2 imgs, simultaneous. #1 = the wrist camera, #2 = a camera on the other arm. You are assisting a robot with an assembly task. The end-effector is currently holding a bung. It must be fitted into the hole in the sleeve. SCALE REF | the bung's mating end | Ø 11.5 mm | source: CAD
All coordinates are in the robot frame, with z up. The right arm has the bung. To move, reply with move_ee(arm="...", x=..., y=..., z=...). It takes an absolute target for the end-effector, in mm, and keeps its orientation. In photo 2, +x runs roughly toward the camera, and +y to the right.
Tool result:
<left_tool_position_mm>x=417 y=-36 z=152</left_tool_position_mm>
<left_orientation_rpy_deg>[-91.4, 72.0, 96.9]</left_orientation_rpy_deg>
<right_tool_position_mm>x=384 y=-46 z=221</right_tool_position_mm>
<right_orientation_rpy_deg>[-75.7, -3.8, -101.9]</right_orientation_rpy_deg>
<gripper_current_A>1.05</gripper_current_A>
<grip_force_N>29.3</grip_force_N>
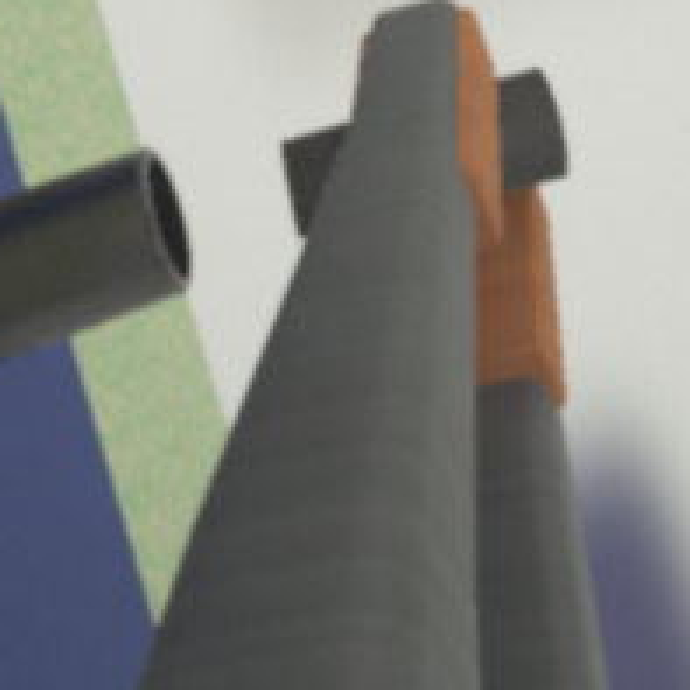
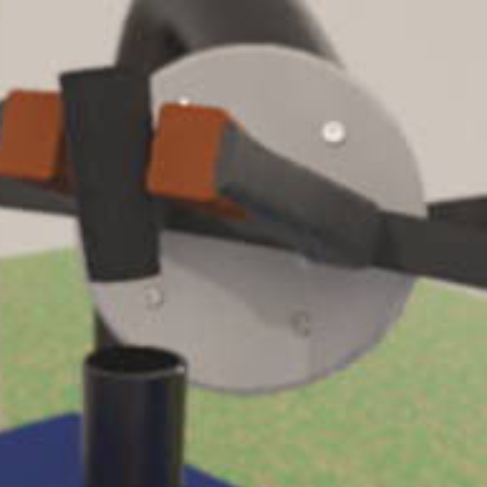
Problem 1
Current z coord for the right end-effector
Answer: 221

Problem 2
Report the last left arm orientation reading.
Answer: [-91.4, 72.0, 96.9]

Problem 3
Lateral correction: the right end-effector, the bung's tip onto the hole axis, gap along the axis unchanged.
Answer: move_ee(arm="right", x=384, y=-44, z=221)
